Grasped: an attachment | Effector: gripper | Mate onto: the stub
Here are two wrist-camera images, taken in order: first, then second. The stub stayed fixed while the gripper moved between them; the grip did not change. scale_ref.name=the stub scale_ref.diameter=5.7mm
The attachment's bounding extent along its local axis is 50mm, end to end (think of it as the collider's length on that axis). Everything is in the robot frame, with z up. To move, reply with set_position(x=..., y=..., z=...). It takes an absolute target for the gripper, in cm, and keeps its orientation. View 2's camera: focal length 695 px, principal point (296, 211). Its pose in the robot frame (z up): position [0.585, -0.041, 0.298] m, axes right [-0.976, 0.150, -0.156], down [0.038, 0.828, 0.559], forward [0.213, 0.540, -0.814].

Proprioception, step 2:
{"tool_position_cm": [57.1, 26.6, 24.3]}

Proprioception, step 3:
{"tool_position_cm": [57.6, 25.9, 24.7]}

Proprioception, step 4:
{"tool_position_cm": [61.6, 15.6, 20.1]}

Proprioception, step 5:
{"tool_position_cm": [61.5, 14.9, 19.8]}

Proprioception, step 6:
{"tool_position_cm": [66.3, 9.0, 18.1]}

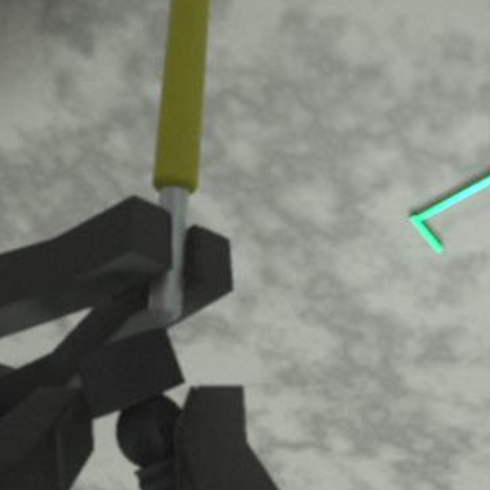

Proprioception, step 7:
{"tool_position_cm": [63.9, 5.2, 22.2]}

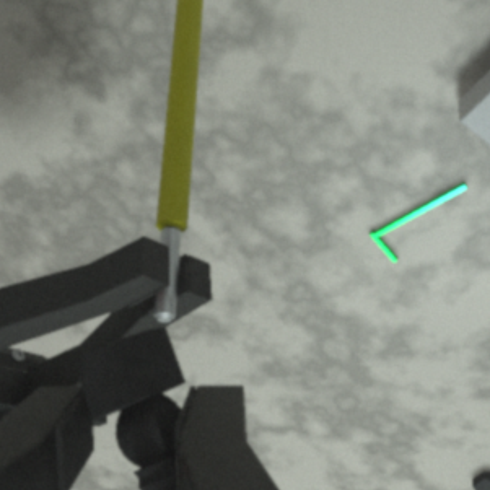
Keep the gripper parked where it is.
set_position(x=63.9, y=5.2, z=22.2)
